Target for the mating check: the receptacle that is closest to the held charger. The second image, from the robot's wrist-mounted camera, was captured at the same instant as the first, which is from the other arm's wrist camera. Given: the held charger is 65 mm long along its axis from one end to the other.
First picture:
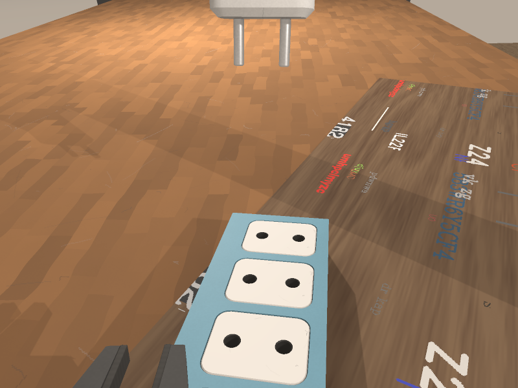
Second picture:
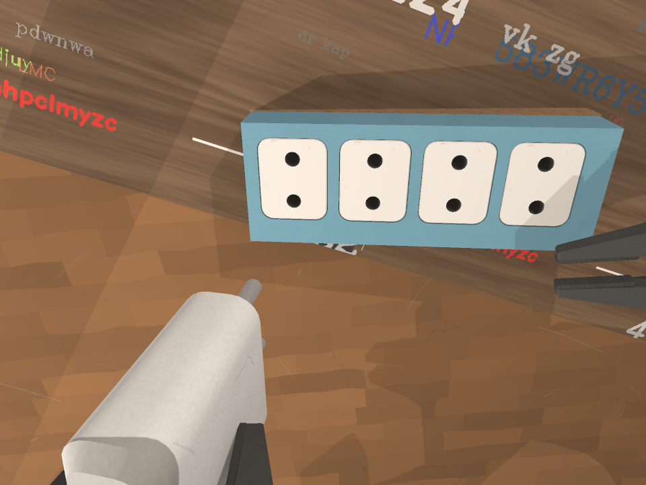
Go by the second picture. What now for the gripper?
Tilt the held charger's back end 8 degrees right, pivoting on its tip. Move the held charger 3 mm left and 8 mm toward the camera. Then push it straight in.

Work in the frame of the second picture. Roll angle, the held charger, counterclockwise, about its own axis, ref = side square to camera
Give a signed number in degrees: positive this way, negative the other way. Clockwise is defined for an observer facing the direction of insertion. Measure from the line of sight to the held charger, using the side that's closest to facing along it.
+28
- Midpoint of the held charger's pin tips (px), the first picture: (261, 66)
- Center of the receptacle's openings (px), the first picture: (280, 236)
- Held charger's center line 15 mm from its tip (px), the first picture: (261, 27)
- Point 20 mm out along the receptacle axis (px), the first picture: (280, 203)
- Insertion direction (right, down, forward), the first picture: [0.02, 0.88, 0.47]
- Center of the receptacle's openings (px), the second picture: (293, 180)
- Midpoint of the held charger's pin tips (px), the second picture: (256, 313)
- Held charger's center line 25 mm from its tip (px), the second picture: (221, 375)
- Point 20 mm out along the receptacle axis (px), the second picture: (286, 198)
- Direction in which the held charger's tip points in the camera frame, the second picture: [0.21, -0.44, 0.87]
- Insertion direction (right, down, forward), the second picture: [0.07, -0.46, 0.88]
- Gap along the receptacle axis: 85 mm
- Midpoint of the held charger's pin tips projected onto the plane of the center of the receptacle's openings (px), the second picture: (295, 198)
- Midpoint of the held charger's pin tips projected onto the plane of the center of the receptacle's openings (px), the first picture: (264, 236)

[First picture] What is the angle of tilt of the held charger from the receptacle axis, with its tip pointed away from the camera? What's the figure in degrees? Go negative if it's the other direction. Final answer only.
-8

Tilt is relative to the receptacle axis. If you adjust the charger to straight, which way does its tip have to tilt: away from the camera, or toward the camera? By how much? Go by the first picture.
Away from the camera, 8 degrees
